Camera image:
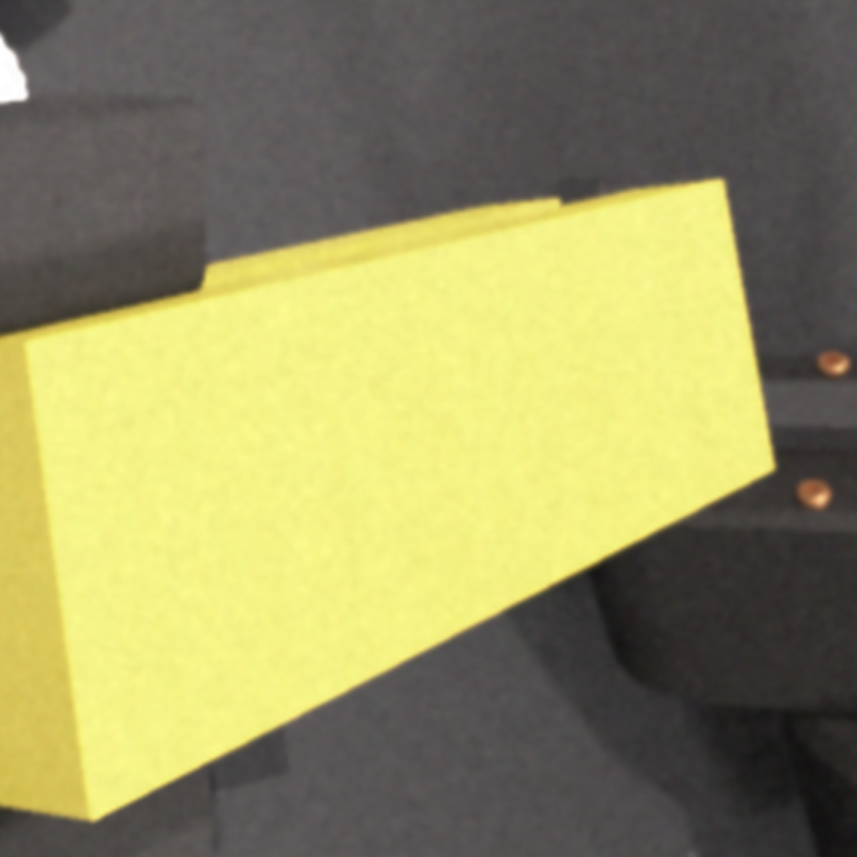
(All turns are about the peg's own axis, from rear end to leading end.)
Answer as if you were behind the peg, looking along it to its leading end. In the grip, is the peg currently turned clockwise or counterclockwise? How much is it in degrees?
10 deg counterclockwise
